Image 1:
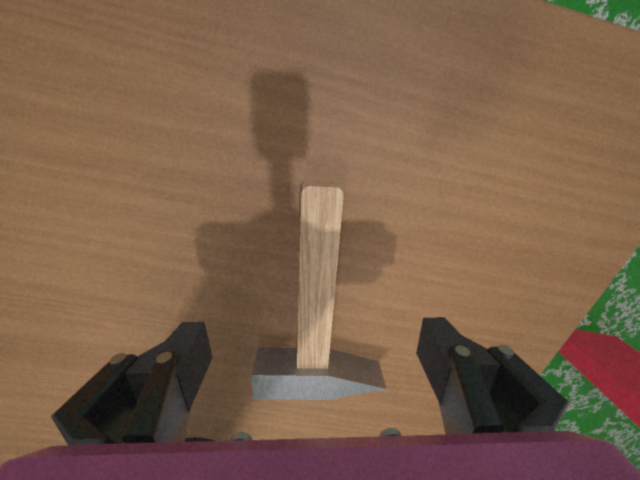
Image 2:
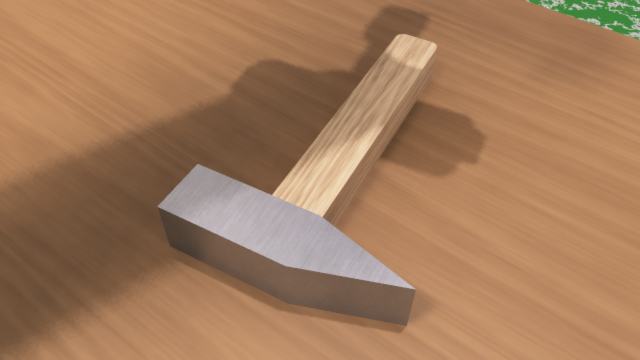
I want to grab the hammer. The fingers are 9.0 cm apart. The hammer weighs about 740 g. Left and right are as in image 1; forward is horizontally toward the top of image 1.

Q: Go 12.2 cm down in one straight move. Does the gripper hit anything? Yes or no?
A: Yes
